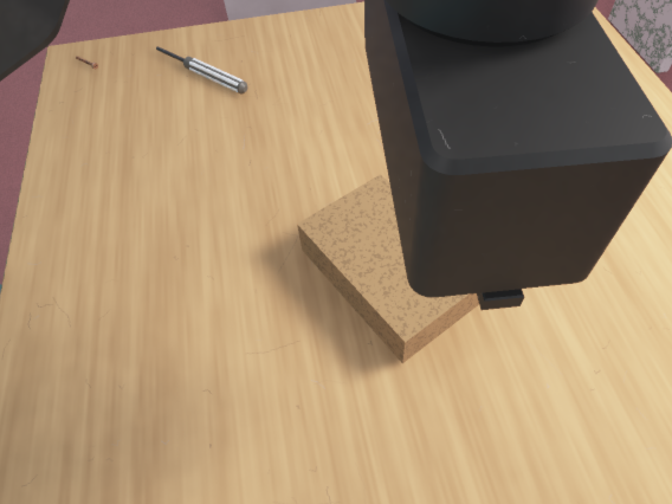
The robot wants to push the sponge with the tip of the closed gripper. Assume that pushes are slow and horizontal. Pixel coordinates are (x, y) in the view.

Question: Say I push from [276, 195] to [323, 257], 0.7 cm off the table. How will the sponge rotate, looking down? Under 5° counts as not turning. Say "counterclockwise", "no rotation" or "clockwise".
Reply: counterclockwise
